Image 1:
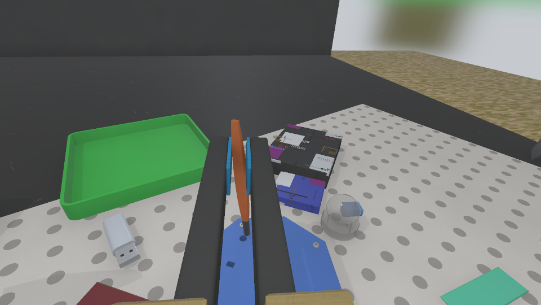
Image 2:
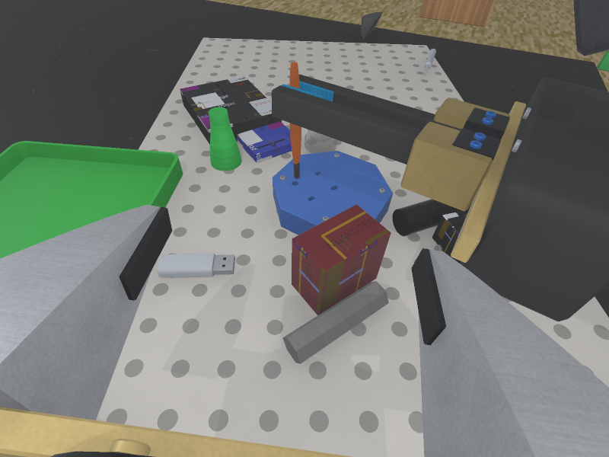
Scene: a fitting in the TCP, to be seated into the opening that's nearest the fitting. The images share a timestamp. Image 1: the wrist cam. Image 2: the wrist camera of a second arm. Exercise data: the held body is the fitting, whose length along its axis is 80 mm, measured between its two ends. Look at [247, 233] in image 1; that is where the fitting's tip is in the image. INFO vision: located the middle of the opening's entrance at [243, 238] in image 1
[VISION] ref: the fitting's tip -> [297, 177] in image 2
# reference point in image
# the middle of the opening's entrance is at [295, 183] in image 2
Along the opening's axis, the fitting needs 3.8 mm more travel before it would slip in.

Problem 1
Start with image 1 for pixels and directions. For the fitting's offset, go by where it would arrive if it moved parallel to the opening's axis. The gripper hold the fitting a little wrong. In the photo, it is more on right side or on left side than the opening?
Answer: Right side
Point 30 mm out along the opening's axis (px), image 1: [242, 204]
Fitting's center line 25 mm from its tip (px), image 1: [244, 205]
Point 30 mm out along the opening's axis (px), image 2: [295, 147]
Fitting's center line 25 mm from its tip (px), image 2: [296, 148]
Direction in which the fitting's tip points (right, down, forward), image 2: [0.00, 0.64, 0.77]
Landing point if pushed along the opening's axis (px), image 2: [296, 181]
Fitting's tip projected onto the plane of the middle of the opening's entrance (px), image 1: [247, 237]
